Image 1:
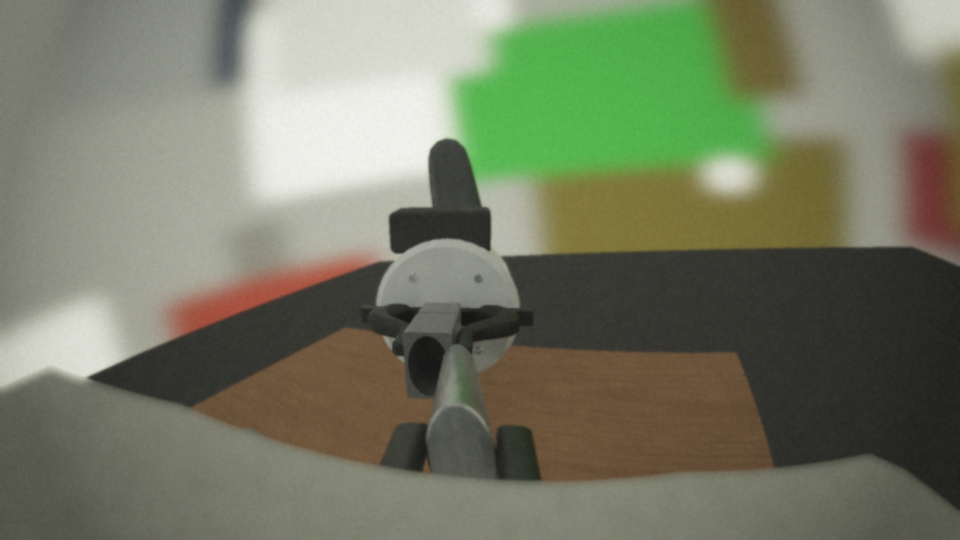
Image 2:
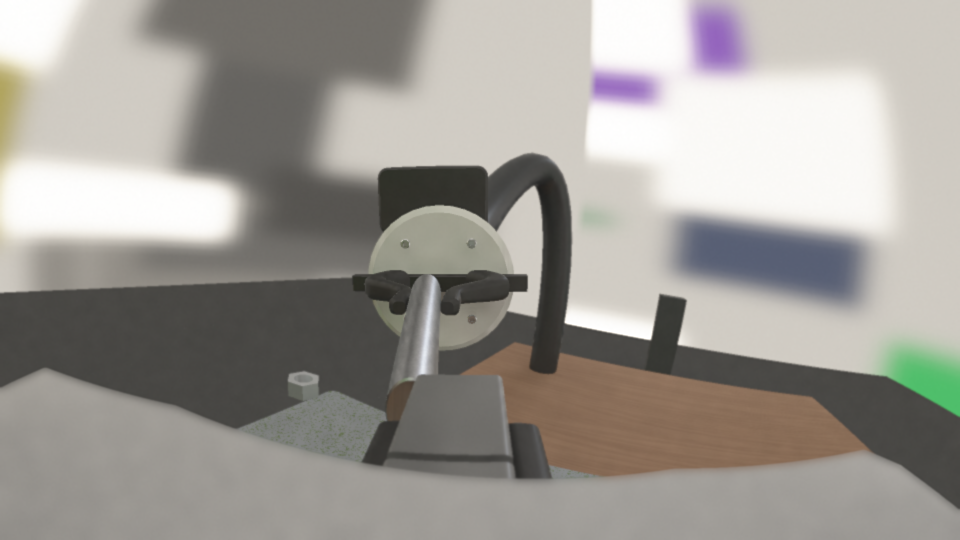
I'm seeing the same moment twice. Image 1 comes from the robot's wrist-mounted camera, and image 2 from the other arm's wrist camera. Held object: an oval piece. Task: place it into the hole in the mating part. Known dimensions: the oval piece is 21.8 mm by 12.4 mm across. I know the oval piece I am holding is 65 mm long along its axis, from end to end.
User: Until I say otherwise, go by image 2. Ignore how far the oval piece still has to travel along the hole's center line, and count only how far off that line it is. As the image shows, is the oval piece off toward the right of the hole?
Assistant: No
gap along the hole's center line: 5.4 mm
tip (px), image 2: [410, 413]
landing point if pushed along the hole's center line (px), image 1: [460, 367]
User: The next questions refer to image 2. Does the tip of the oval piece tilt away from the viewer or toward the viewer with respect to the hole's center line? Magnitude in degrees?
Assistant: 10 degrees away
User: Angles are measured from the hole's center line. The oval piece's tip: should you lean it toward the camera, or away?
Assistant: toward
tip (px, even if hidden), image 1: [459, 373]
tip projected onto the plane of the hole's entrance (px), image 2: [406, 426]
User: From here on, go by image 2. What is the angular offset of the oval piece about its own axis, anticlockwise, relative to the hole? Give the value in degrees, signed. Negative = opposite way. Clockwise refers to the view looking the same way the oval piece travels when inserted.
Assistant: 8
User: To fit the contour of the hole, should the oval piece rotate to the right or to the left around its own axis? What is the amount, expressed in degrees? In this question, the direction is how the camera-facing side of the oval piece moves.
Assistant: 8 degrees left
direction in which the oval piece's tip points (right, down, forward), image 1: [-0.06, 0.06, 1.00]
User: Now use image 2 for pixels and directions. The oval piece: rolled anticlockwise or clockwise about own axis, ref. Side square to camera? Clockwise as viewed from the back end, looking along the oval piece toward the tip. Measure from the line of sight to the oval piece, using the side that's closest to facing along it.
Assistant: clockwise
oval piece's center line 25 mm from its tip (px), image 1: [460, 394]
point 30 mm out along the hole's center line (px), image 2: [465, 372]
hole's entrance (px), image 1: [428, 367]
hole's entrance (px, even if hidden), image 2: [460, 429]
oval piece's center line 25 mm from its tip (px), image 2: [417, 355]
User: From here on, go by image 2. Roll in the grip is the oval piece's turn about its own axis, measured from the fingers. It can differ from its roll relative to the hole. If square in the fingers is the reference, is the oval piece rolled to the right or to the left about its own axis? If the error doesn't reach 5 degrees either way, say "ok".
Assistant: right
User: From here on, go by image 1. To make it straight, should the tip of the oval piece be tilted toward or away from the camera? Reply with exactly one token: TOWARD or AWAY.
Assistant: TOWARD
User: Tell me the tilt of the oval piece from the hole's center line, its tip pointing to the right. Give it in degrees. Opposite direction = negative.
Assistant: -1
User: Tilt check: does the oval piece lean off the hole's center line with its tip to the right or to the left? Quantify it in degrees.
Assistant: 1 degree left
